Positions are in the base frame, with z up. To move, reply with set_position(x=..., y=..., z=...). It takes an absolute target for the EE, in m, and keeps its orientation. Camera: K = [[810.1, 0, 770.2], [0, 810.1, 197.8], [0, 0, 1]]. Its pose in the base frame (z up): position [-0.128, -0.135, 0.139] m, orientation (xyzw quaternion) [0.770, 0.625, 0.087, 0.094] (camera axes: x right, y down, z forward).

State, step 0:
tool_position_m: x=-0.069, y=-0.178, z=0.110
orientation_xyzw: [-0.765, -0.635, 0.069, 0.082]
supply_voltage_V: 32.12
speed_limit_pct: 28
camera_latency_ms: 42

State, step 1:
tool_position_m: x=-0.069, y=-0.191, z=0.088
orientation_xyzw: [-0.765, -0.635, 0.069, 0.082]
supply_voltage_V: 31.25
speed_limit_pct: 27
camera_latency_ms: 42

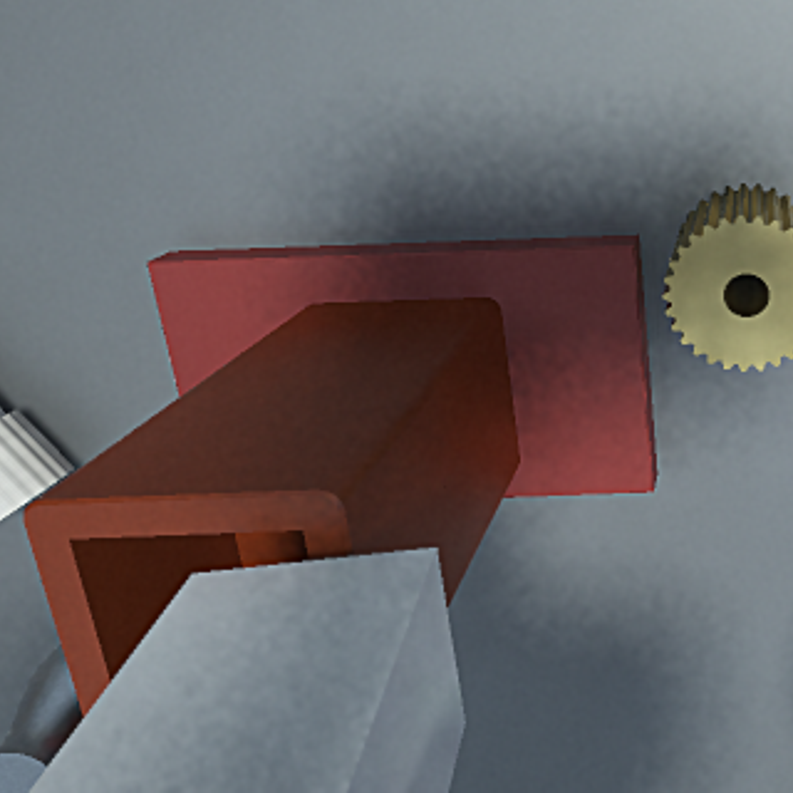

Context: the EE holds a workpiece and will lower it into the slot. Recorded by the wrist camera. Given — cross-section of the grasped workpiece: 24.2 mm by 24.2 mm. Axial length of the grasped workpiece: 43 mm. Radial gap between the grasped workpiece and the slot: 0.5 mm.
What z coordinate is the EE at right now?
0.088 m
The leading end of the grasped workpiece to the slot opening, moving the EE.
set_position(x=-0.073, y=-0.206, z=0.086)
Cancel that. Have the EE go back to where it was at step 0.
set_position(x=-0.069, y=-0.178, z=0.110)
